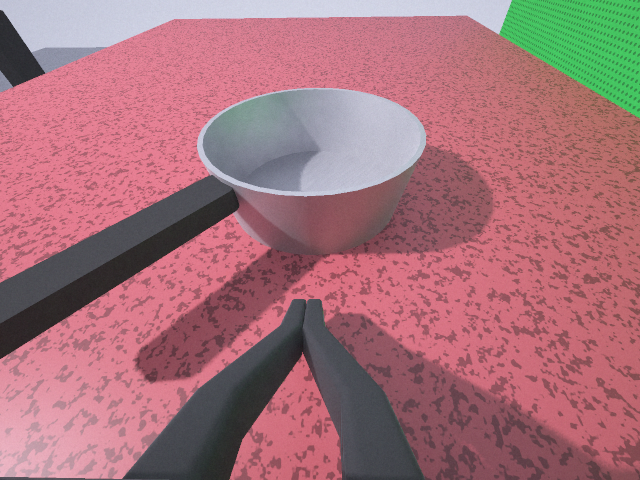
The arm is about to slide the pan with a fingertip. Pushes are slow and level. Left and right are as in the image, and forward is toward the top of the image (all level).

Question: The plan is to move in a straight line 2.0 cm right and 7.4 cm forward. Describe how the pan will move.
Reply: It slides, and turns counterclockwise by about 10° (seen from above).
